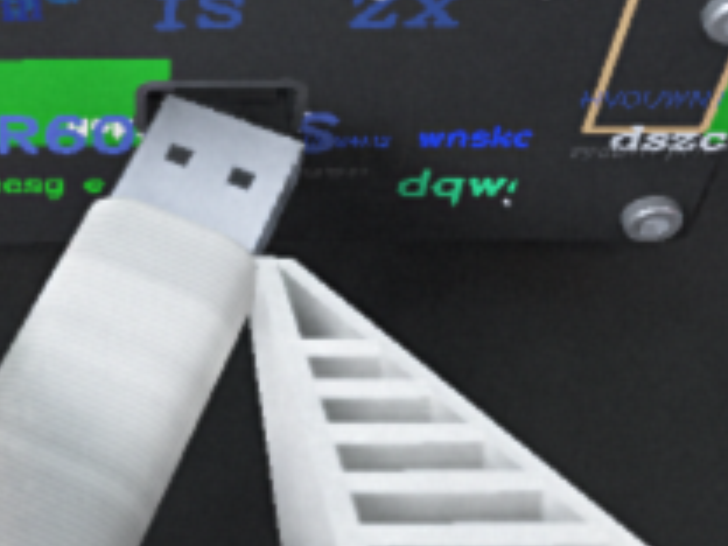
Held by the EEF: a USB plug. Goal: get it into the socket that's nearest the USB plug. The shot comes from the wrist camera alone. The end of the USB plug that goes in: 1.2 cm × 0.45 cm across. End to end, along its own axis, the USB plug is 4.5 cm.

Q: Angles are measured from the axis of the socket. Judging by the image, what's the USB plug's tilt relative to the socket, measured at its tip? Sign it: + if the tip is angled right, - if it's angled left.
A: 26°

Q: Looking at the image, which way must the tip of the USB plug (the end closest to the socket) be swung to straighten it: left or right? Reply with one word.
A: left

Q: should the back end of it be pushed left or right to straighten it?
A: right

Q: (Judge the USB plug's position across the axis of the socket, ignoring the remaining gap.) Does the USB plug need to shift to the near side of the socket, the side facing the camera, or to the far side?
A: far

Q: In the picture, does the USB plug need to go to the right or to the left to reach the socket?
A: It needs to go to the left.

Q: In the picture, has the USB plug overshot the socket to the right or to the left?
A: It has overshot to the right.
